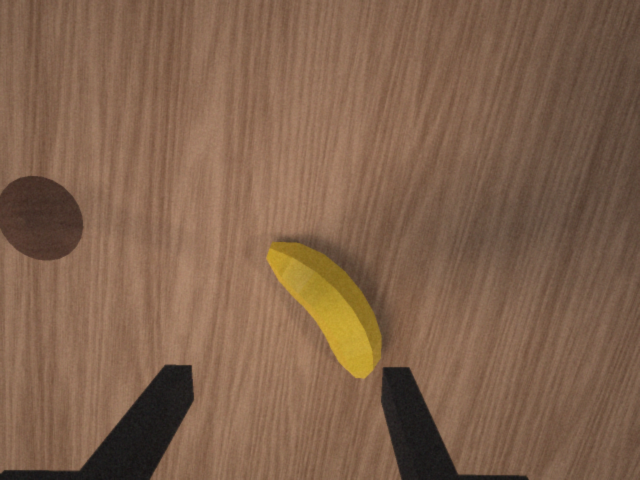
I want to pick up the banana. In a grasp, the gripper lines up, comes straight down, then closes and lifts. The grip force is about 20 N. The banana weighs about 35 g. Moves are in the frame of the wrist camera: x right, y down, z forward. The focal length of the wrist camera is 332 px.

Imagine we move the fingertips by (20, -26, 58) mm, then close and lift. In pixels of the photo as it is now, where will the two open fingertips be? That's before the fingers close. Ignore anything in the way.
(278, 280) and (400, 282)

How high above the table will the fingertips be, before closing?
18 mm

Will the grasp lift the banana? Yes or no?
No

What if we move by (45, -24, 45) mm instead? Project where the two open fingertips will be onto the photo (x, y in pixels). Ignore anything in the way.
(329, 288) and (462, 290)

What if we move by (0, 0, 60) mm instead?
(238, 331) and (359, 332)

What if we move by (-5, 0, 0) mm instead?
(177, 382) and (365, 384)

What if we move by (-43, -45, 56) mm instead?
(149, 241) and (273, 242)

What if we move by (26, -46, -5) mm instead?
(271, 241) and (467, 243)

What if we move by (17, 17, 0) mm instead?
(245, 434) and (433, 436)
